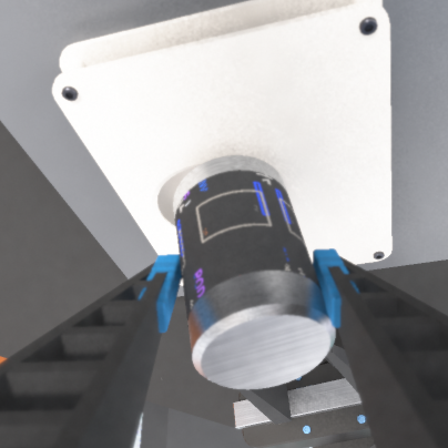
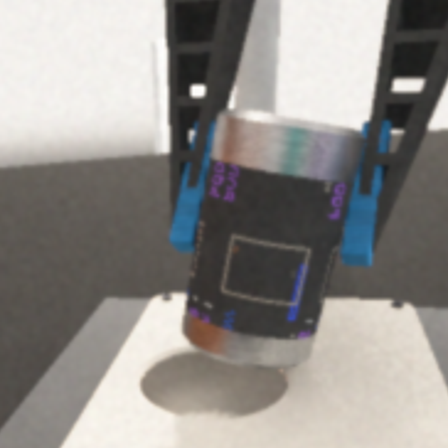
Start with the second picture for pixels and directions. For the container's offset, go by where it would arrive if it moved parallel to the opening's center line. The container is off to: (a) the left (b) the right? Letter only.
b
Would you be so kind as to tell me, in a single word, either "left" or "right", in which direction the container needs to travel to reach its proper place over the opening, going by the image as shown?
left
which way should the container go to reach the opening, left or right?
left
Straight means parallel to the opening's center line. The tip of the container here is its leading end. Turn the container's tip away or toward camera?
away
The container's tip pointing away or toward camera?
toward
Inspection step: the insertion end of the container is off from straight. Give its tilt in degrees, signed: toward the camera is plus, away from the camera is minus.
5.8°
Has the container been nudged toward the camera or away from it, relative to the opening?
Away from it
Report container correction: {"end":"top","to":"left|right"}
{"end":"top","to":"left"}
